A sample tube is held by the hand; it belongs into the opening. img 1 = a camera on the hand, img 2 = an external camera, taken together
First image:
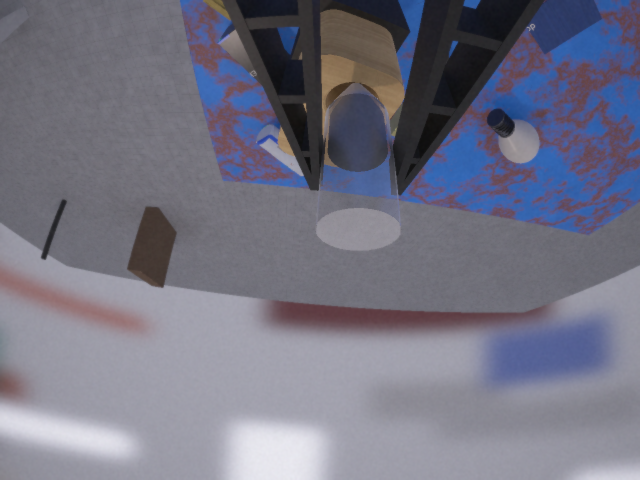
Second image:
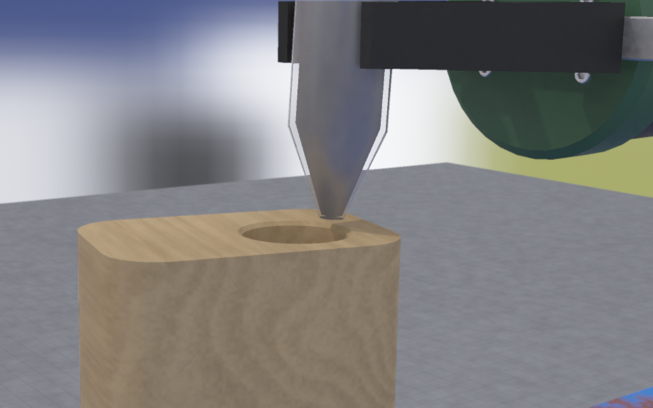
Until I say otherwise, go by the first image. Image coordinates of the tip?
[355, 88]

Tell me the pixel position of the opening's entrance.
[352, 104]

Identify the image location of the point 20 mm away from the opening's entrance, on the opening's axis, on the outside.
[352, 134]

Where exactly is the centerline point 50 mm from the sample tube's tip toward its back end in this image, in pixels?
[358, 173]

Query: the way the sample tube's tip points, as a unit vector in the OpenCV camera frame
[0.07, -0.89, 0.46]

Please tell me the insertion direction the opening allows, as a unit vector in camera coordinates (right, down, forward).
[0.07, -0.91, 0.41]

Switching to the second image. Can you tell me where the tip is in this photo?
[331, 218]

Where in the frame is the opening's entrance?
[295, 231]

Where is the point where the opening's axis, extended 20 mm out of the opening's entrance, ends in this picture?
[296, 148]

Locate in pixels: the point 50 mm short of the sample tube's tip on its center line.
[345, 12]

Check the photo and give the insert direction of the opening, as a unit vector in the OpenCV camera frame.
[-0.02, 0.98, 0.18]

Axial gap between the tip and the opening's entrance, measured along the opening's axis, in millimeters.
2.1 mm

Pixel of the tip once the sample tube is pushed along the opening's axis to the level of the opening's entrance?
[331, 226]

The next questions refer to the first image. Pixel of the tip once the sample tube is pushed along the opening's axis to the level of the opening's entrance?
[355, 85]

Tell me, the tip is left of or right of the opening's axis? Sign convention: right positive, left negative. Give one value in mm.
1.6

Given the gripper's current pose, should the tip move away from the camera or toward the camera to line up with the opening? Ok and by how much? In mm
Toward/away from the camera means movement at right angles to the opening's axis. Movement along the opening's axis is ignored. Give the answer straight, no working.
Away, 11.4 mm

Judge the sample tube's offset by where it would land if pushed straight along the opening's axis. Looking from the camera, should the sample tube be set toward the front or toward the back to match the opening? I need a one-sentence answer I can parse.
It should be set toward the back.

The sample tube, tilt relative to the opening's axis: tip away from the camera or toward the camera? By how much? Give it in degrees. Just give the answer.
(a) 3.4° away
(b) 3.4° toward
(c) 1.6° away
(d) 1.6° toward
a

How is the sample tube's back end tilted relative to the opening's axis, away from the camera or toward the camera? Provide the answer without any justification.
Toward
